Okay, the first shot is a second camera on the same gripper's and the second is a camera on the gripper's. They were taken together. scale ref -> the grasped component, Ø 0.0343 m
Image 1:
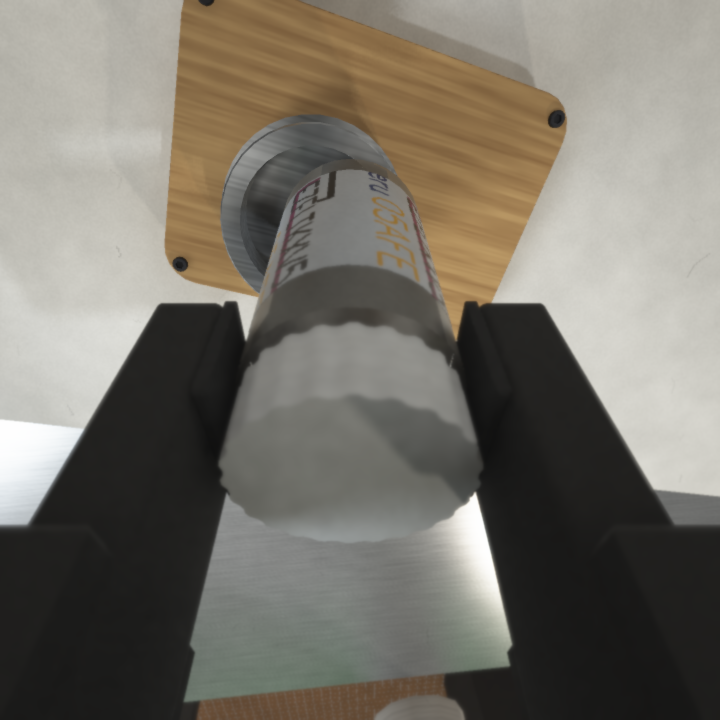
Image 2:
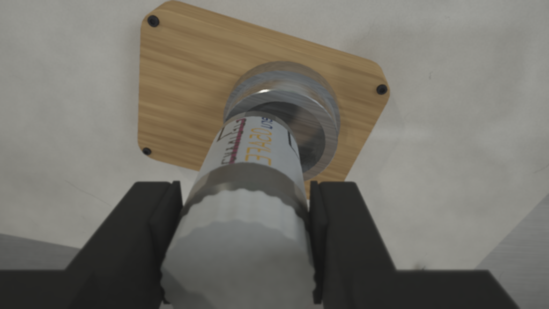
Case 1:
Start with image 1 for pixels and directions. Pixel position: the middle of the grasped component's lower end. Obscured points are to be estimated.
[350, 227]

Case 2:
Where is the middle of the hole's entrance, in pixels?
[314, 227]

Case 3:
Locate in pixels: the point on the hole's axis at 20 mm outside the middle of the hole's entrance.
[315, 245]

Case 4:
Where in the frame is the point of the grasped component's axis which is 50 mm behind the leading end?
[350, 357]

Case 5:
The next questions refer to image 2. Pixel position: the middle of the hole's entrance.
[279, 142]

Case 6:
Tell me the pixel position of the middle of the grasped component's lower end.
[256, 149]

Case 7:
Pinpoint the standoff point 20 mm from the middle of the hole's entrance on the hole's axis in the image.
[275, 173]

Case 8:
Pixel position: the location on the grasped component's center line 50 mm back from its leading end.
[246, 219]

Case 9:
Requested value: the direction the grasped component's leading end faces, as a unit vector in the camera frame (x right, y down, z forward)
[0.00, -0.40, 0.92]

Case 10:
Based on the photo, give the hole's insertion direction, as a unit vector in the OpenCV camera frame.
[0.08, -0.60, 0.80]

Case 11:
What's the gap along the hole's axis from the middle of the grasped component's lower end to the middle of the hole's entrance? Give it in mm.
5 mm

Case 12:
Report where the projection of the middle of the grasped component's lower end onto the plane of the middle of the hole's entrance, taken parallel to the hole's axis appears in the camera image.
[257, 143]

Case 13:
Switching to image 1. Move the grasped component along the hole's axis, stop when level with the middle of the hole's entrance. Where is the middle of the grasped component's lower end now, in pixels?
[349, 224]

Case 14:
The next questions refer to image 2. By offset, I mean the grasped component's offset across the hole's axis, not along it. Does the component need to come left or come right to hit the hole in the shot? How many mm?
Right, 9 mm

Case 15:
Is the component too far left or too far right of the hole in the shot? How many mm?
Left, 9 mm

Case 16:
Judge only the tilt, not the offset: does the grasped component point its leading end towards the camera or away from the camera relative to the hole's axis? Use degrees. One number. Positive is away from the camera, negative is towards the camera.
+14

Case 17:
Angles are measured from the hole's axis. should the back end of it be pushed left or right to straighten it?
left

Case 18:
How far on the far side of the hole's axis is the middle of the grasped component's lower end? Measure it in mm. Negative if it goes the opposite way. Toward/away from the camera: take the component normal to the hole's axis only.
+2

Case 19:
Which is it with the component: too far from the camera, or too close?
Too far from the camera, 2 mm.

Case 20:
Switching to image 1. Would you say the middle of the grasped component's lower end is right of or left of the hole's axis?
Right

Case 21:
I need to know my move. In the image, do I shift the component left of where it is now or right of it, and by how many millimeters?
Left of it, 9 mm
